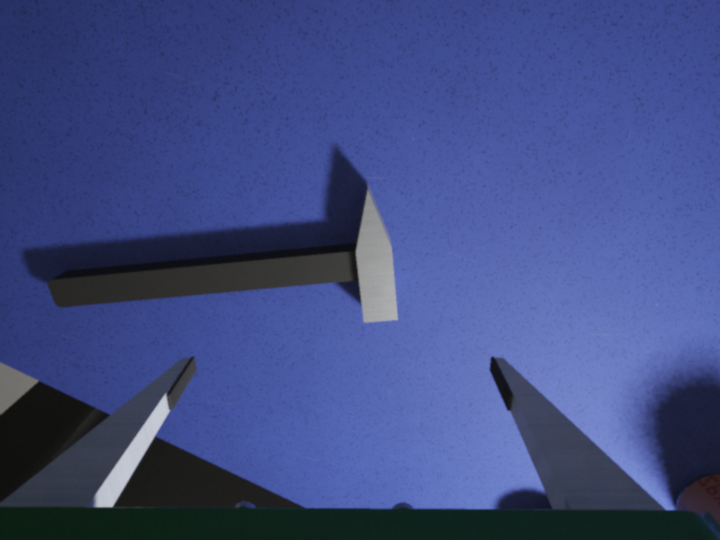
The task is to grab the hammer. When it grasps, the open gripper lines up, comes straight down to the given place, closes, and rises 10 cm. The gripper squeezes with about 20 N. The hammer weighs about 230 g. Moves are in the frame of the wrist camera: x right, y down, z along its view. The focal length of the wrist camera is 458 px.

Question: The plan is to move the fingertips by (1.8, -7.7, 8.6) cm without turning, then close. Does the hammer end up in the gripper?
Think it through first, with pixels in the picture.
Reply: Open fingertips: (282, 194) and (478, 193)
Their height above the table: 1.0 cm
Way in: clear.
The fingers overlap it by 1.0 cm from their tips.
Width at the pads: 0.4 cm
Once gripped, the pads press on it about 15° from head-on.
Weight: about 230 g
Center of mass: (352, 266), 4.5 cm horizontally from the middle of where it's gripped
The pads can hold that.
Answer: Yes

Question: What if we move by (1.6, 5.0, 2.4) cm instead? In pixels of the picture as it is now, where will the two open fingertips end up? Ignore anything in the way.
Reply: (254, 467) and (512, 468)

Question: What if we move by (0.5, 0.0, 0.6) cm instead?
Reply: (214, 359) and (498, 359)

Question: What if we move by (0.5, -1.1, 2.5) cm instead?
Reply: (228, 324) and (485, 324)

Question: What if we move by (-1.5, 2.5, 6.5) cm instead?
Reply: (211, 385) and (424, 385)

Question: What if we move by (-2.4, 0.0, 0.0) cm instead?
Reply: (131, 363) and (424, 363)

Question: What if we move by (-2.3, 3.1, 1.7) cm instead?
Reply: (155, 430) and (423, 431)

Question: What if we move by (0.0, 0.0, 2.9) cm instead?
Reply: (219, 348) and (471, 348)
